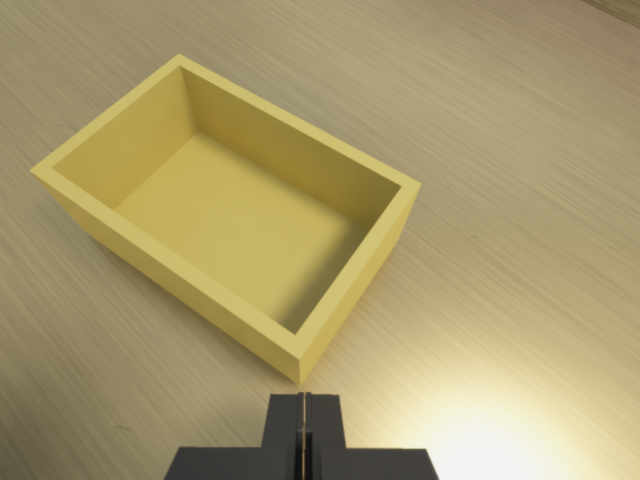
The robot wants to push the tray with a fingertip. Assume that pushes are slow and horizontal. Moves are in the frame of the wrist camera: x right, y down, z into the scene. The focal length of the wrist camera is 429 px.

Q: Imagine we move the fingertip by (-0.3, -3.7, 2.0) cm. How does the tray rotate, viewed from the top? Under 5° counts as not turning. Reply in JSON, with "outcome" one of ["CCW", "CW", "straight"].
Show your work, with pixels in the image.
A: The push goes from (304, 436) to (295, 261).
In the image, it goes mostly up.
The center of mass is at (237, 216). Projected to the push's height, it's at (229, 186).
The push's line passes right of the center of mass.
Pushing up, right of the center of mass, turns it counterclockwise.
Answer: {"outcome": "CCW"}
